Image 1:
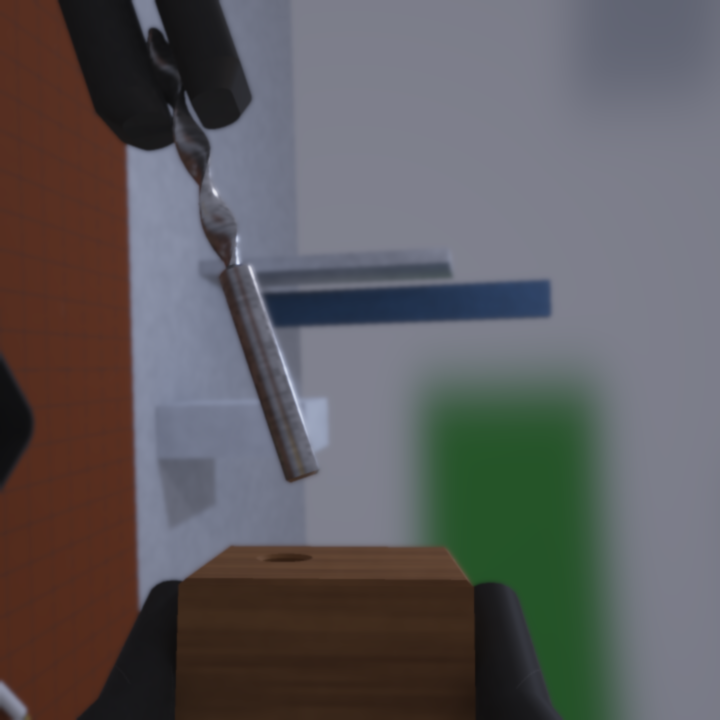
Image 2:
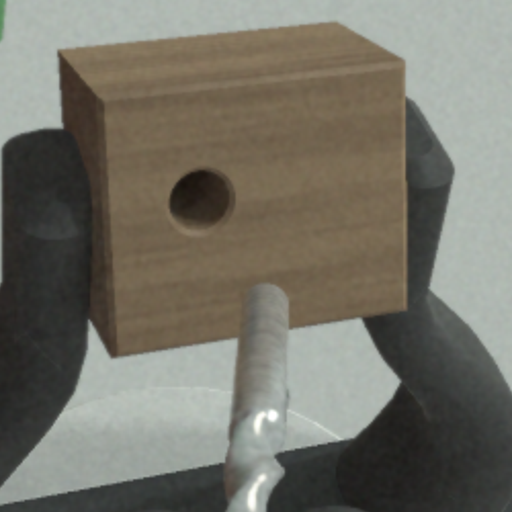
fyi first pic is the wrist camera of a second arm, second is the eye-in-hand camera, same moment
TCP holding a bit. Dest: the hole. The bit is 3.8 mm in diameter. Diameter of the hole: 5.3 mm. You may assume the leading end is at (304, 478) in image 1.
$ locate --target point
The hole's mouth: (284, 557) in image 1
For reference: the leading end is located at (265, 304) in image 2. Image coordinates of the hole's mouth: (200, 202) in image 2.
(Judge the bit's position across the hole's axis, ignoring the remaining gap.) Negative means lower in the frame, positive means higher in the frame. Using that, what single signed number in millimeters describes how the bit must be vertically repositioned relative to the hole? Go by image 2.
+6.0 mm

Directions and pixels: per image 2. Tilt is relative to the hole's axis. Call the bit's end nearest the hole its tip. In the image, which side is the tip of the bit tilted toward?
Right

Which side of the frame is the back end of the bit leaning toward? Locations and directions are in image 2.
Left

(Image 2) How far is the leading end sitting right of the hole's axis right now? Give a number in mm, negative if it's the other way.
+2.8
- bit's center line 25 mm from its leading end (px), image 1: (229, 254)
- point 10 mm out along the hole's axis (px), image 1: (285, 464)
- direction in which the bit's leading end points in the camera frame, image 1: [0.33, 0.93, -0.14]
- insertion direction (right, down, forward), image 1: [0.00, 0.99, -0.11]
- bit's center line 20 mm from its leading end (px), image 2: (258, 414)
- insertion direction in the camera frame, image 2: [-0.32, -0.21, 0.92]
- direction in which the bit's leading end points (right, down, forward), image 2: [0.02, -0.20, 0.98]
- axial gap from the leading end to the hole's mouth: 8.8 mm
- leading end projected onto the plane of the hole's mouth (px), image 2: (233, 265)
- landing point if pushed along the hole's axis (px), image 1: (303, 567)

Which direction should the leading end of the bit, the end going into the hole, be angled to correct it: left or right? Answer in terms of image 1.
left

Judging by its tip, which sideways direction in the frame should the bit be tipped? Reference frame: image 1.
Left
